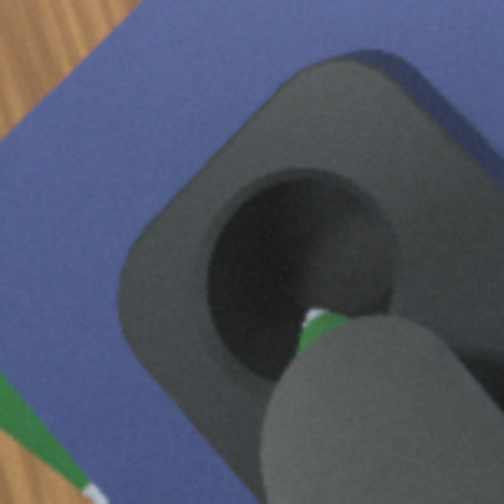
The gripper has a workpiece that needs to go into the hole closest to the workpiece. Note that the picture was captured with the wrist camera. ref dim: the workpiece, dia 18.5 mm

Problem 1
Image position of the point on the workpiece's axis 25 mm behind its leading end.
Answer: x=345, y=381
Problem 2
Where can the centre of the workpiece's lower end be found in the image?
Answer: x=315, y=317
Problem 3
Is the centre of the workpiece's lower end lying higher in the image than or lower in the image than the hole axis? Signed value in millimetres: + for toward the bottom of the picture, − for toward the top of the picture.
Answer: +2.1
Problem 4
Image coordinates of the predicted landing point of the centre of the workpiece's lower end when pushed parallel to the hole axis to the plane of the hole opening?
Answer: x=325, y=300
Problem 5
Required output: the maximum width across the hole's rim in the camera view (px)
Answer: 209
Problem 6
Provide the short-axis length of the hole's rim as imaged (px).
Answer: 187
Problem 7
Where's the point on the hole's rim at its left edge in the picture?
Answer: x=203, y=281
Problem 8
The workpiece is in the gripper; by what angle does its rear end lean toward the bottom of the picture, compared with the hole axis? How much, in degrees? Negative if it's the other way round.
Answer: 0
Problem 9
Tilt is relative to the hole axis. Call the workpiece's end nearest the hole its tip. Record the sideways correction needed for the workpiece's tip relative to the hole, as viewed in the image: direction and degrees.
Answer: Right, 16°
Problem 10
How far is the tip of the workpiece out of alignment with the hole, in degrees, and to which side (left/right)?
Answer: 16 degrees, left
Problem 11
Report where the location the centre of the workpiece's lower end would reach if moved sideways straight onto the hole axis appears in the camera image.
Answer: x=286, y=298
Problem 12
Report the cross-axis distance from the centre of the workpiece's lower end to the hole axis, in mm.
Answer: 4.1
